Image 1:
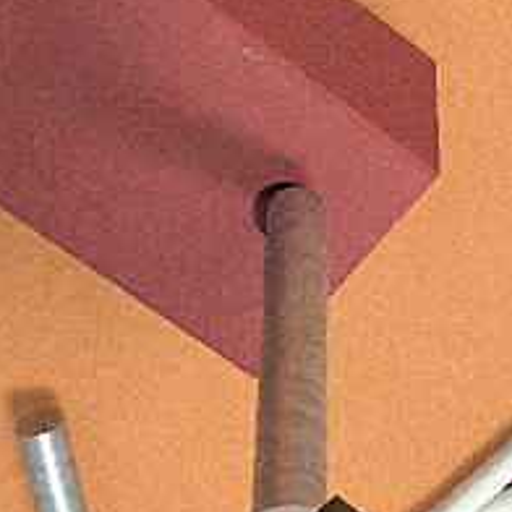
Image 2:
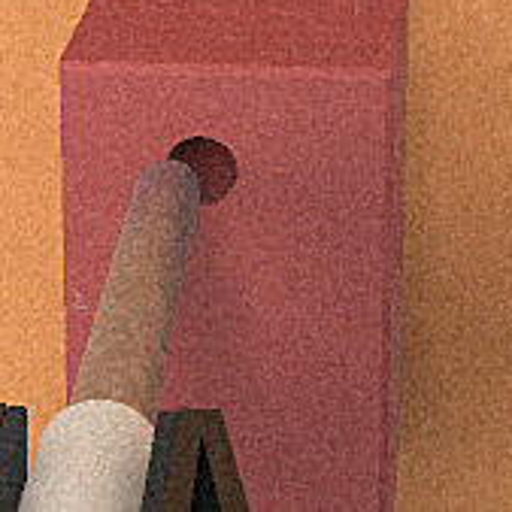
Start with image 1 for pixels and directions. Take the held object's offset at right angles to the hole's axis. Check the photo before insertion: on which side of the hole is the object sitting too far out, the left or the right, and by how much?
The right, 1.2 mm

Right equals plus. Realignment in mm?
-1.2 mm

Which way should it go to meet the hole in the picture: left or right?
Left

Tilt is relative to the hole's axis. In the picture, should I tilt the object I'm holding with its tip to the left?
No

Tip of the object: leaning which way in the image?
Left

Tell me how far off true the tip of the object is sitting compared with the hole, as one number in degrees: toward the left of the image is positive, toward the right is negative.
3.2°

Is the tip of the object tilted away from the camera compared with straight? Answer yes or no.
no

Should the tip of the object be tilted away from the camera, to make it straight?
Yes

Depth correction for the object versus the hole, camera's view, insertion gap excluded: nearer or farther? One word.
farther

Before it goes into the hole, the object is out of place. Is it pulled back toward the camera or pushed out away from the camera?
Pulled back

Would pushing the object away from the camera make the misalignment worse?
No
